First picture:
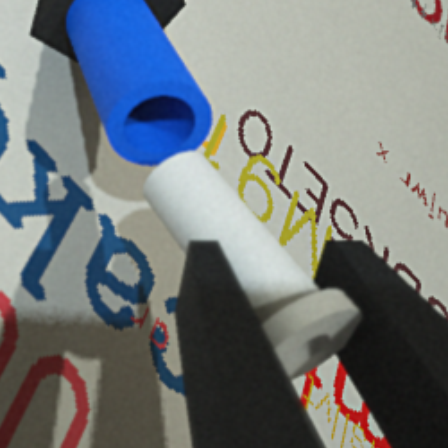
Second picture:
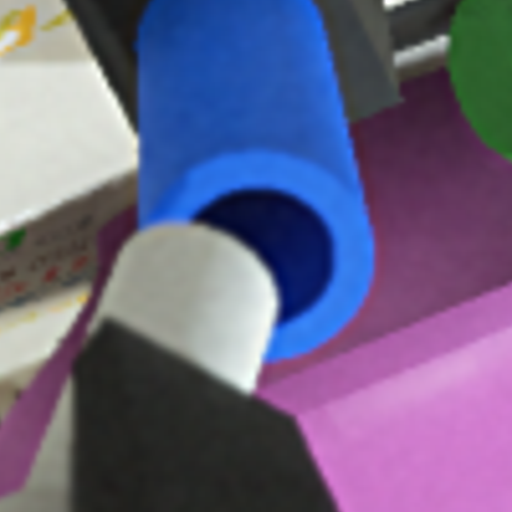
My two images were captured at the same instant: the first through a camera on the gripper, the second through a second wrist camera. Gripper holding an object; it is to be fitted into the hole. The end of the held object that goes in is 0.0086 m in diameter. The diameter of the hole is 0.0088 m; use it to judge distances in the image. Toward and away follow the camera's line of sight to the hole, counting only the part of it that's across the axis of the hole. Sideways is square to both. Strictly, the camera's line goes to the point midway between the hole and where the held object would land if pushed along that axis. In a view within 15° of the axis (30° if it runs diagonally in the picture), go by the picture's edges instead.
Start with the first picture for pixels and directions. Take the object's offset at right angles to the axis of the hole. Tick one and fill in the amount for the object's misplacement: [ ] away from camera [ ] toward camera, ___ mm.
Away from camera, 3.7 mm
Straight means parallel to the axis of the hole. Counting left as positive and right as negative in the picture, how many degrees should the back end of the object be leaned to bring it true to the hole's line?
12°
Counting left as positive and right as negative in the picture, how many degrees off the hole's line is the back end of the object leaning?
-12°
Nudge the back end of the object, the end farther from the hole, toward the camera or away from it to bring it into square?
Toward the camera
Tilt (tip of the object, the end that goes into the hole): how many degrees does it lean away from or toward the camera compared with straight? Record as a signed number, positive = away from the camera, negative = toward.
-16°
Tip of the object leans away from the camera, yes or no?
No
